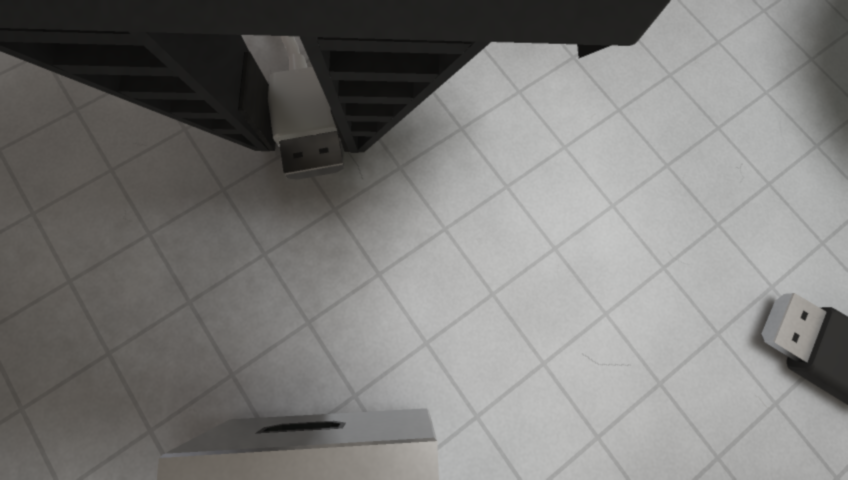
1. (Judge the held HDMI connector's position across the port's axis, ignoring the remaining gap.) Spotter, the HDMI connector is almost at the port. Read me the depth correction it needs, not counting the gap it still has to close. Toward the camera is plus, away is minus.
+4.1 mm
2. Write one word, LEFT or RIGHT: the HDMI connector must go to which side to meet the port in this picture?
LEFT
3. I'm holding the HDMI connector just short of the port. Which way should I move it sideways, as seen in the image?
Left.
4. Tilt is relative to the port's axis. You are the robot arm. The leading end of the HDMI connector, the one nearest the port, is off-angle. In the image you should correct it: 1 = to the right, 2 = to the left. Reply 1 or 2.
2
